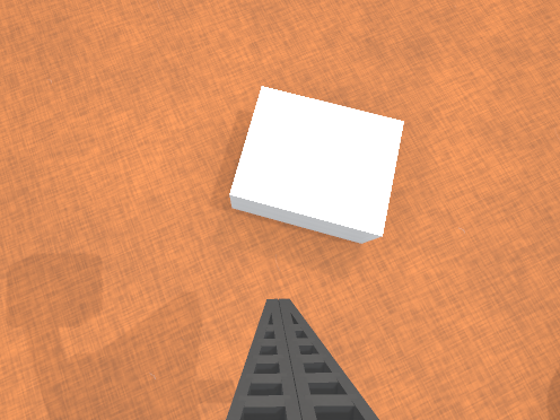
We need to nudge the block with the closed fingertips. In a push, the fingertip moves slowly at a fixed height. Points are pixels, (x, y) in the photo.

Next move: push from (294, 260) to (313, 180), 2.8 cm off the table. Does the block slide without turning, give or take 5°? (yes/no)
yes
